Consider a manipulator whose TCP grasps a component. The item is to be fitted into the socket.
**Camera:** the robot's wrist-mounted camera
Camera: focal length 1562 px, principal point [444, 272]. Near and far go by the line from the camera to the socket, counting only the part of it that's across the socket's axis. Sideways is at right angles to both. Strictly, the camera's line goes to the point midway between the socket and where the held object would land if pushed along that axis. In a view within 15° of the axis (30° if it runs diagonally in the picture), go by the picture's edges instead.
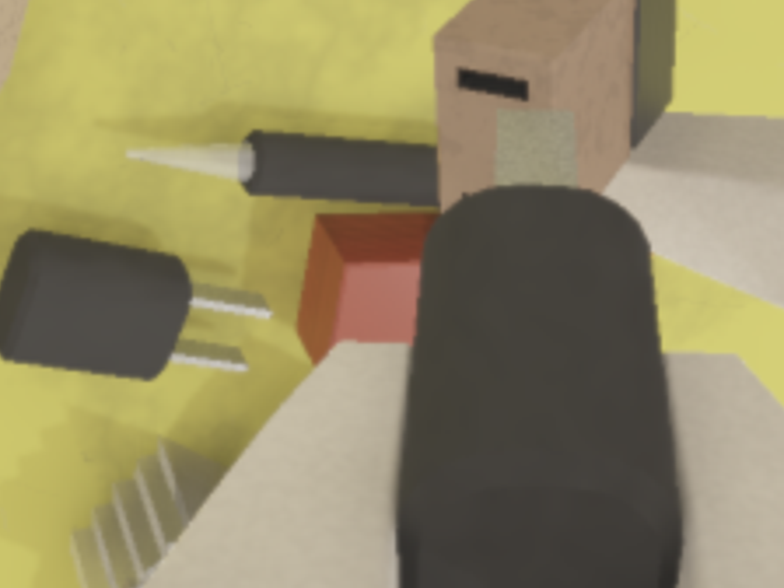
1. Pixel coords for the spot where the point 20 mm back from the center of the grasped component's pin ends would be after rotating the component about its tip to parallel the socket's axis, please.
[426, 306]
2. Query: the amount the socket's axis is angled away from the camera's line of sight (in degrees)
38
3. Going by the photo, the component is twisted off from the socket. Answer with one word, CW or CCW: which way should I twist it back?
CCW
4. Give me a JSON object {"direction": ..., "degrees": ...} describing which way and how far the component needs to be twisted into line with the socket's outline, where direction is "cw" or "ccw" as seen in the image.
{"direction": "ccw", "degrees": 3}
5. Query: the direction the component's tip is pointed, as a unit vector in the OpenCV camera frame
[0.04, -0.59, 0.81]
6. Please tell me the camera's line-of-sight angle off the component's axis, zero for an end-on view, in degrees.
33
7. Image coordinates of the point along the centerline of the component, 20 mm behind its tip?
[533, 324]
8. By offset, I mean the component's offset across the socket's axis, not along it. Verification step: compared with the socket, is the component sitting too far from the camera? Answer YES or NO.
NO
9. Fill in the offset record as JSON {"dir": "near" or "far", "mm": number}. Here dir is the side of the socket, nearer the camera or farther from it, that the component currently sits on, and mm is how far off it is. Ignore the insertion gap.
{"dir": "near", "mm": 3}
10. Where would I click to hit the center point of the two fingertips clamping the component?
[534, 399]
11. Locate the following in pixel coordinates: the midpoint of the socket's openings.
[494, 148]
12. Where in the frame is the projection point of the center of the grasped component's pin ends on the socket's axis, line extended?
[474, 169]
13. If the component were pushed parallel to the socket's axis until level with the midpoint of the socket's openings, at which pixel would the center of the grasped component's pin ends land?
[550, 158]
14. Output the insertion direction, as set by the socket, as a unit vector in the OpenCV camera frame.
[0.44, -0.52, 0.73]
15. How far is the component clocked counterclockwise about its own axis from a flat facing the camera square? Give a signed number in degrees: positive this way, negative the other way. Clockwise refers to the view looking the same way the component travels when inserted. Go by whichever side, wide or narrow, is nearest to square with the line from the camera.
-3
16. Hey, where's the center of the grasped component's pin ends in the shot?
[532, 180]
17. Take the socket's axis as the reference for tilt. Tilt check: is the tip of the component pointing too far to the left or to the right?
left
